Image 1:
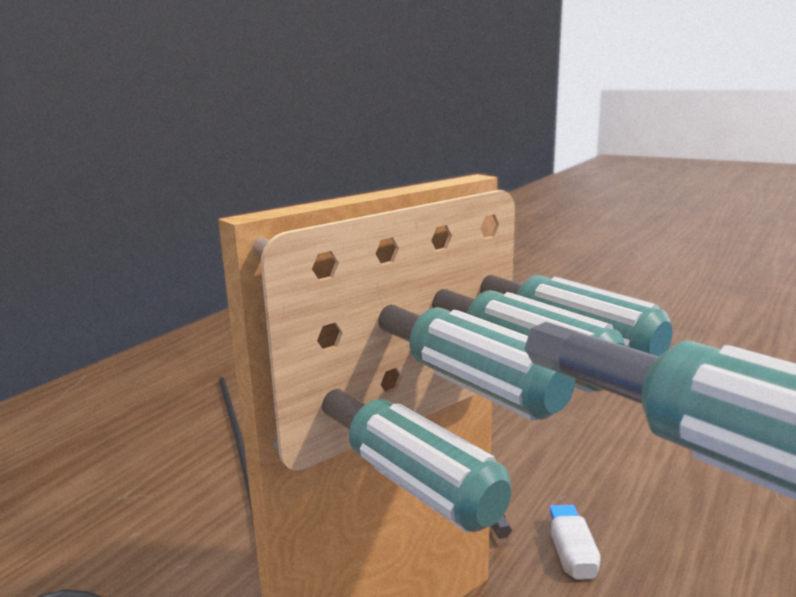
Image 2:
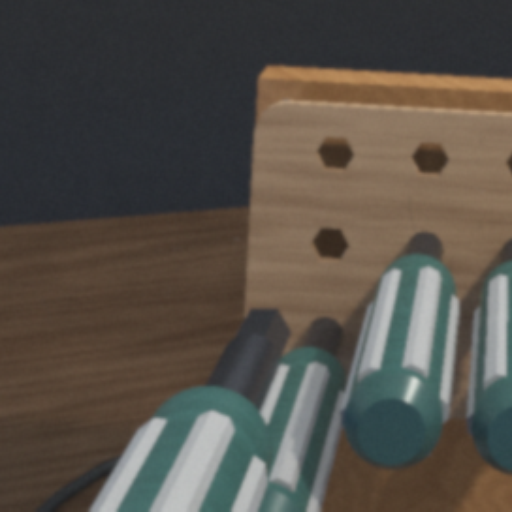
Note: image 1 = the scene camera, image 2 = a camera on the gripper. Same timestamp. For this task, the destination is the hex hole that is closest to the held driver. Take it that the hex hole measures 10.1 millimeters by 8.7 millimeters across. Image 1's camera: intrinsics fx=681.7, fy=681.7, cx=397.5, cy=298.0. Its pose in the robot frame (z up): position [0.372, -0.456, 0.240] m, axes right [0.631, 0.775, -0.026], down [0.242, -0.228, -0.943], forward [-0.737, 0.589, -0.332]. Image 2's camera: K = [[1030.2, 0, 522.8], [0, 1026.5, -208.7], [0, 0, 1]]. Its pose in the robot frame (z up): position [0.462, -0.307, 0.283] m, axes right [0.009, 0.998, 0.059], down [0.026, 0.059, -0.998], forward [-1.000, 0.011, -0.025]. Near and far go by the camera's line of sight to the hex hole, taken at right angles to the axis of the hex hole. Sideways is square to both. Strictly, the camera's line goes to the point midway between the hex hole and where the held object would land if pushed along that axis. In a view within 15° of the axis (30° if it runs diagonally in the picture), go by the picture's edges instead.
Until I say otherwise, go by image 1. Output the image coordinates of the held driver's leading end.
(536, 341)
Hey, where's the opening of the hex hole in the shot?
(325, 266)
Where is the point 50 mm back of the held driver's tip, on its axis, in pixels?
(768, 421)
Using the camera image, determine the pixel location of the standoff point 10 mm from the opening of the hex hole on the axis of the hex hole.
(344, 272)
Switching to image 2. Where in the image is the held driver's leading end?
(265, 330)
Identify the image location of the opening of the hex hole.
(334, 154)
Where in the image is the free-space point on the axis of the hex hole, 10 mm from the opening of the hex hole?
(327, 169)
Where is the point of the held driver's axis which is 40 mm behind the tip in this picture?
(192, 481)
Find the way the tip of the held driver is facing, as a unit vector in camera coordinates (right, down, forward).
[0.00, 0.00, 1.00]
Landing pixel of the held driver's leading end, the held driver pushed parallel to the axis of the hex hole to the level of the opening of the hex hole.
(342, 155)
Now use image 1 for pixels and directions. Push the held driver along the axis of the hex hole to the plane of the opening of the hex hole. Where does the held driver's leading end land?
(330, 265)
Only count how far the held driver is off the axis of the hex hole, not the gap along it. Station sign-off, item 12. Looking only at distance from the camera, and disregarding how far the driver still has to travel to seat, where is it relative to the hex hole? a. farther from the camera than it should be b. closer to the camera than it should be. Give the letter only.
a
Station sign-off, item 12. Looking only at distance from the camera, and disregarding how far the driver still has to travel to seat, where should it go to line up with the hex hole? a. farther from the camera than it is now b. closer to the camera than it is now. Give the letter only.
b
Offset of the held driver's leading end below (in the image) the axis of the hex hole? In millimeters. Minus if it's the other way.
-1
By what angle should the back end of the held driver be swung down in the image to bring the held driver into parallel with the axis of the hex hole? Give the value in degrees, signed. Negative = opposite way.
1
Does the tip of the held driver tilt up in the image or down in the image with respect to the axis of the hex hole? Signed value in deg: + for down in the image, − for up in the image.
1
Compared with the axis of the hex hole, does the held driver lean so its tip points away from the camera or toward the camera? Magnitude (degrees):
Away, 1°
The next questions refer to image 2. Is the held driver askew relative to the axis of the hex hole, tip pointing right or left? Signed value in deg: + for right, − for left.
1
